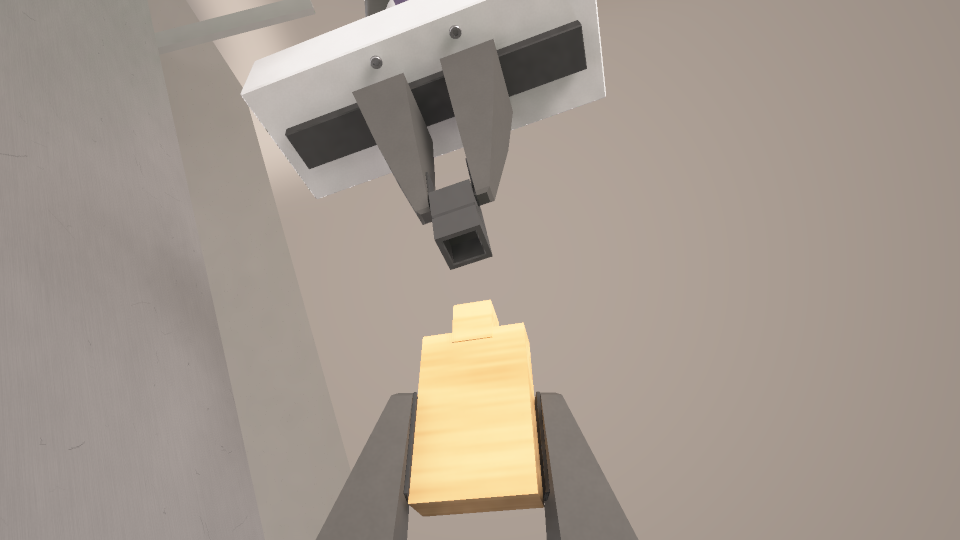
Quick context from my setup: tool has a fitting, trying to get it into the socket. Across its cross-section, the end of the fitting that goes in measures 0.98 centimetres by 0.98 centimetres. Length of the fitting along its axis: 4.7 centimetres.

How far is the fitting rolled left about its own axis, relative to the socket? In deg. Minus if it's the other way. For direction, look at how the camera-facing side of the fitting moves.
-3

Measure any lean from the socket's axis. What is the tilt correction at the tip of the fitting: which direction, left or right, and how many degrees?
Left, 8°

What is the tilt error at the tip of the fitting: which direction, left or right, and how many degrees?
Right, 8°

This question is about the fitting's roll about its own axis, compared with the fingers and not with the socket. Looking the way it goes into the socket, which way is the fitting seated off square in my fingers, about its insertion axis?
Counterclockwise

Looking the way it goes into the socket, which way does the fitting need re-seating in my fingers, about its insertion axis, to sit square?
Clockwise

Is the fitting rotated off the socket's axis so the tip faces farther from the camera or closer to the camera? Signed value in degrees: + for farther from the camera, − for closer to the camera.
-1

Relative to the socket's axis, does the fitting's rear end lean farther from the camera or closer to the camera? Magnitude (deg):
1 degree farther
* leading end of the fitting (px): (476, 313)
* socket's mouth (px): (464, 248)
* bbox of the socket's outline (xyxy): [442, 231, 485, 264]
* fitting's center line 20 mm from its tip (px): (476, 382)
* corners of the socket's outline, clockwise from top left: (442, 242), (475, 231), (485, 254), (454, 264)
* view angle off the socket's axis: 44 degrees
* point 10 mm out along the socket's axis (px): (469, 272)
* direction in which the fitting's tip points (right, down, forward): [-0.01, -0.74, 0.67]
